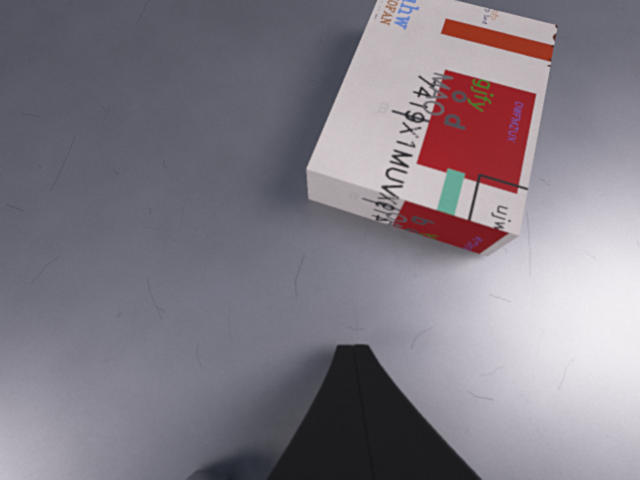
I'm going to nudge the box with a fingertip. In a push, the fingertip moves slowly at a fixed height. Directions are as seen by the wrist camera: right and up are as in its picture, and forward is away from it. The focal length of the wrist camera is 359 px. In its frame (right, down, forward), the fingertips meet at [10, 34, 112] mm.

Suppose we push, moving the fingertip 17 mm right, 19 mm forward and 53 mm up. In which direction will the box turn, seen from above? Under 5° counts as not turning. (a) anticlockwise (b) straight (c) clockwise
b
